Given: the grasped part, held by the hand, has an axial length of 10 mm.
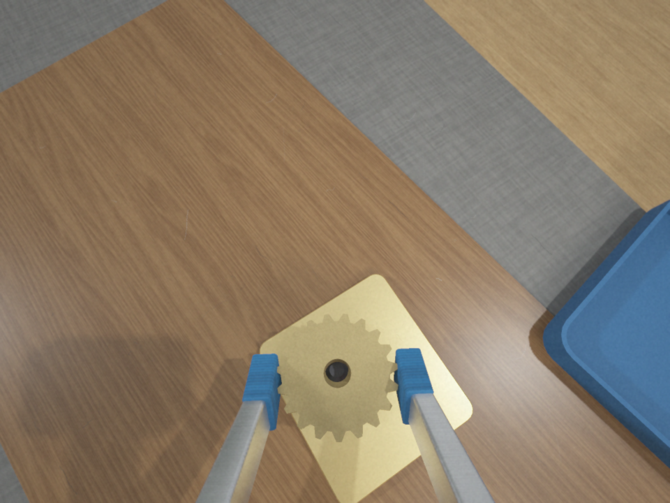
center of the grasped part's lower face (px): [337, 375]
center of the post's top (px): [336, 369]
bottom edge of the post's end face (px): [336, 377]
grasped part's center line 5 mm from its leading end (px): [337, 374]
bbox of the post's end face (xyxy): [329, 362, 343, 377]
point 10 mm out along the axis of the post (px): [336, 369]
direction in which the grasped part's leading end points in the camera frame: [0.01, 0.41, 0.91]
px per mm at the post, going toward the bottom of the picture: 2.4
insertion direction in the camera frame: [0.01, 0.32, 0.95]
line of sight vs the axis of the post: 0°
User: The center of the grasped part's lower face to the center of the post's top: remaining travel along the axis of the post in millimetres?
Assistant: Hard to tell from nearly end-on: roughly 0 to 7 mm. A look from the side would settle it.
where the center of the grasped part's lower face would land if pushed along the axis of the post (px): [337, 375]
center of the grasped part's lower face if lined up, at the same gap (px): [336, 369]
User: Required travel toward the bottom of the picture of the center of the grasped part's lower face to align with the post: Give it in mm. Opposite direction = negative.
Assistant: -2.3
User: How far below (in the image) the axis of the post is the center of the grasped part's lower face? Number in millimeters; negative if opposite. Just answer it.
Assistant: 2.3
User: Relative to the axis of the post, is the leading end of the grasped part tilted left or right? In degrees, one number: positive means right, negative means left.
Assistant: 0
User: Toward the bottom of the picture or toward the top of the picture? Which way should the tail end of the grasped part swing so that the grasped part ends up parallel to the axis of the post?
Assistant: down
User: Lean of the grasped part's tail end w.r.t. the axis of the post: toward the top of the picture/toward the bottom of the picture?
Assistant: up
